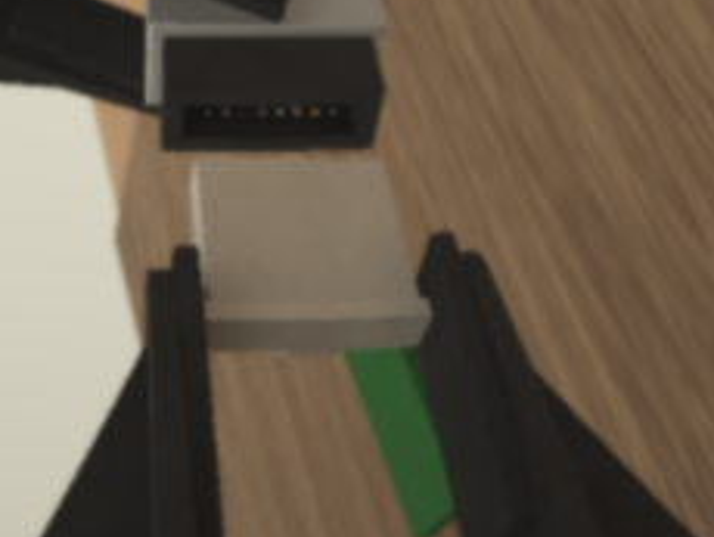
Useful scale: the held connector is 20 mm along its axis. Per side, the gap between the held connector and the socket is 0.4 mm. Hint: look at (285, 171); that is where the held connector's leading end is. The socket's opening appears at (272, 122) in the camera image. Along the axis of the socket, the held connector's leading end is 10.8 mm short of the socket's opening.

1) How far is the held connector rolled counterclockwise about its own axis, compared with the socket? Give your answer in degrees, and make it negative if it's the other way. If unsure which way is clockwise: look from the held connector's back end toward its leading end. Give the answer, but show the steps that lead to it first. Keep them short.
Across its leading end, its midline runs from (192, 169) to (376, 172)
Matched to the socket, that would run from (191, 174) to (377, 167)
So it's rolled about 4° clockwise
Answer: -4
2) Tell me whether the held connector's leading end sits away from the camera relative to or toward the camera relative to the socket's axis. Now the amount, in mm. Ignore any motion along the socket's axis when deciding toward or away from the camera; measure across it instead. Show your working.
Leading end at (285, 171), socket at (272, 122)
Gap along the axis ≈ 10.8 mm
Pushed straight in, it lands at (275, 99)
Its miss has a component of 21.5 px toward the camera
Scale that way ≈ 6.41 px/mm
Offset = 21.5 / 6.41 = 3.4 mm
Answer: toward, 3.4 mm
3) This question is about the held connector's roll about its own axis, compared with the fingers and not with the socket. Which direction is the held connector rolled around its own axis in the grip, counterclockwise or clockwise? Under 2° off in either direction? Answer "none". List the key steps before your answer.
Across its leading end, its midline runs from (192, 169) to (376, 172)
Square in the fingers, that would run from (191, 174) to (377, 167)
So it's rolled about 4° clockwise
Answer: clockwise
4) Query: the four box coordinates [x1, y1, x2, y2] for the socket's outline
[181, 103, 363, 138]
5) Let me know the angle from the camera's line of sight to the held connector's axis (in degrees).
48°
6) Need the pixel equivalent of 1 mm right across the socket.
9.1
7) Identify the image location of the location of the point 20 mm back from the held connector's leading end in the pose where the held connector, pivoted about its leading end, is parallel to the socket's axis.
(308, 332)
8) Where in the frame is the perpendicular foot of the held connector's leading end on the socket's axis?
(282, 194)
